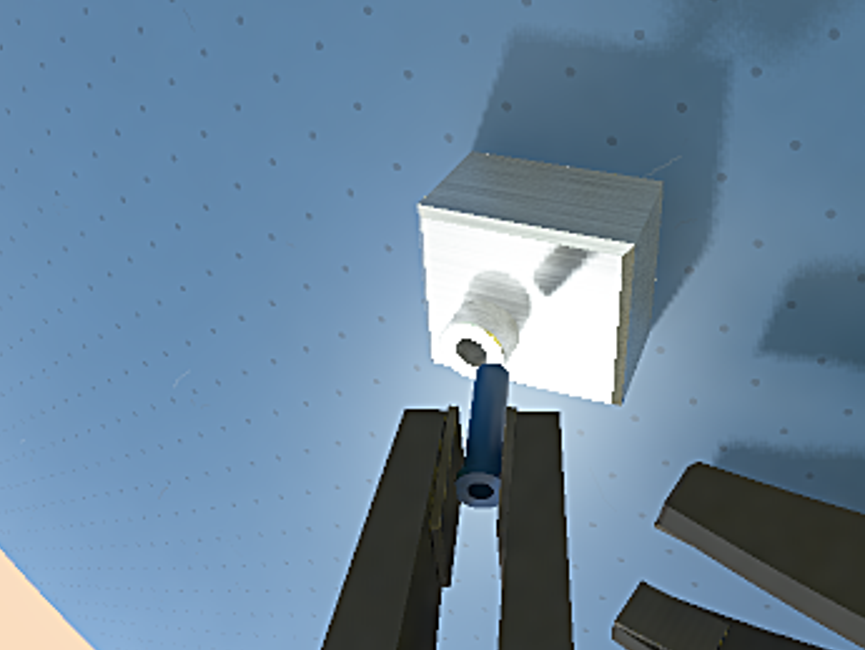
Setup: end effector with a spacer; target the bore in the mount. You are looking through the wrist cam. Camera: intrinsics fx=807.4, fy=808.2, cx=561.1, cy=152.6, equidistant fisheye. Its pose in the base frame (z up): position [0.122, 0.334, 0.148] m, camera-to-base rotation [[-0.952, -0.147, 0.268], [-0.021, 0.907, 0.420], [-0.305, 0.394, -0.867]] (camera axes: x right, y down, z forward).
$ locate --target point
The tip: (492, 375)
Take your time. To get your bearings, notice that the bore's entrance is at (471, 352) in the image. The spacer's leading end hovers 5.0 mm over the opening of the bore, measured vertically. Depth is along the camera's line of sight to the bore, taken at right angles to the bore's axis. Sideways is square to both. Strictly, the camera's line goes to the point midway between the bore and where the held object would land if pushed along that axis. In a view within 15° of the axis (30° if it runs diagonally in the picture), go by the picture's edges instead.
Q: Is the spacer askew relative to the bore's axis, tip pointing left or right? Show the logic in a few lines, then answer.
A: Tip at (492, 375)
20 mm back along its center line: (484, 450)
If it were straight, that would be at (449, 446)
The difference has a component of 32.0 px right
At about 5.96 px/mm, that's 32.0 / 5.96 = 5.4 mm
Its tail end leans asin(5.4 / 20) = 16° that way, so its tip points left
So: left
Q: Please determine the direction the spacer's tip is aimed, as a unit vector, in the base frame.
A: [0.30, 0.01, -0.95]
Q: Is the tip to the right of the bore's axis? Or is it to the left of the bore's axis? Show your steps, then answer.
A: Tip at (492, 375), bore at (471, 352)
Gap along the axis ≈ 5.0 mm
Pushed straight in, it lands at (502, 359)
Its miss has a component of 30.2 px right
Scale that way ≈ 5.2 px/mm
Offset = 30.2 / 5.2 = 5.8 mm
So: right
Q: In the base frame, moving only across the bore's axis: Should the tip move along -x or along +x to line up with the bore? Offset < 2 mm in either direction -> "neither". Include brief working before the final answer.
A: Move right ≈ -5.8 mm, along [-0.90, 0.44, 0.00]
Move to the far side ≈ 3.0 mm, along [0.44, 0.90, 0.00]
x: -5.8 × -0.9 + 3.0 × 0.44 = 6.5 mm
So: +x
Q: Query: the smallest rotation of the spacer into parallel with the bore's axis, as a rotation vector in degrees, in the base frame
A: [-1, 18, 0]
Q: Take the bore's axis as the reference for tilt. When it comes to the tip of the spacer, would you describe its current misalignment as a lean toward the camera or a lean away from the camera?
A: Away
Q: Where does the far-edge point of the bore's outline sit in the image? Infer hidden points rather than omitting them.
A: (464, 362)
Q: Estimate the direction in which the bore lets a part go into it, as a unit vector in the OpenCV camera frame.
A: [0.30, -0.39, 0.87]
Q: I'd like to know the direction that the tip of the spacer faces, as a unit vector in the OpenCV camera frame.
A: [0.00, -0.41, 0.91]
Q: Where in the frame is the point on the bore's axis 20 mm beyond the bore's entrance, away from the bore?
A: (426, 418)
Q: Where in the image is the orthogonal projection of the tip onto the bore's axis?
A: (460, 367)
